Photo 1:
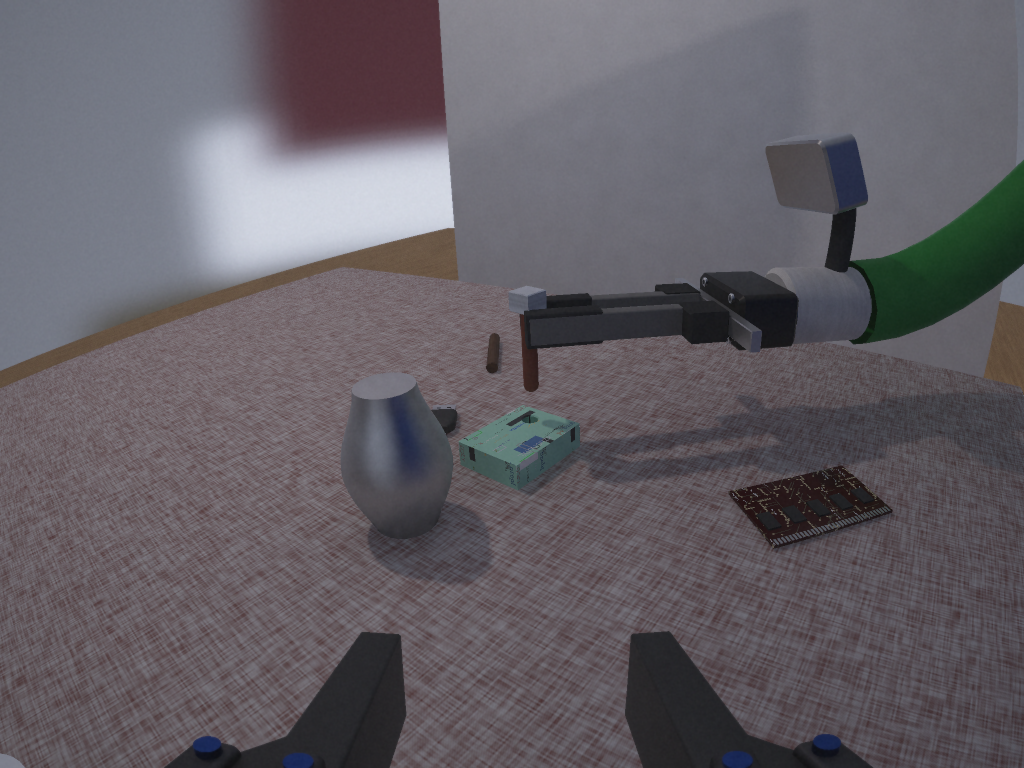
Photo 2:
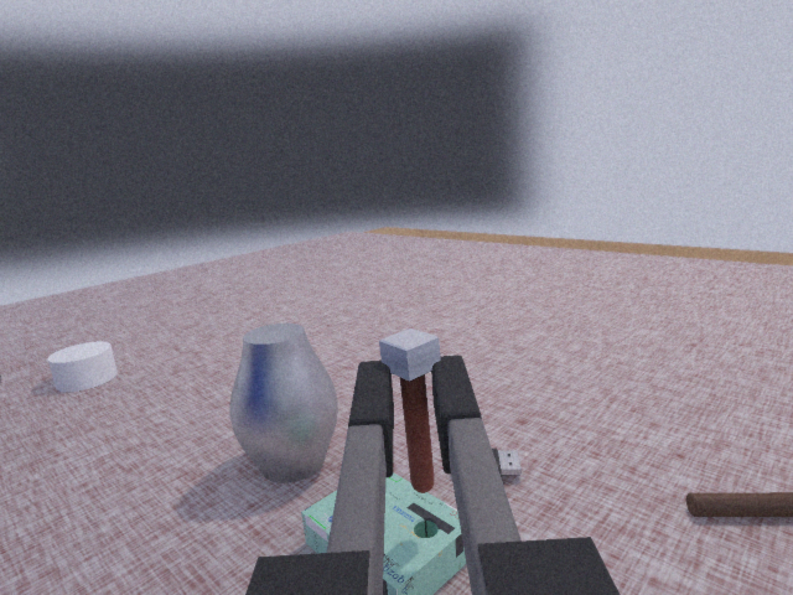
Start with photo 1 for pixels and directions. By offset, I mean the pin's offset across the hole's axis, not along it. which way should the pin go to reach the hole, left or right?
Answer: left
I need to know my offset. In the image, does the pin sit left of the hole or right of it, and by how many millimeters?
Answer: Right of it, 1.3 mm
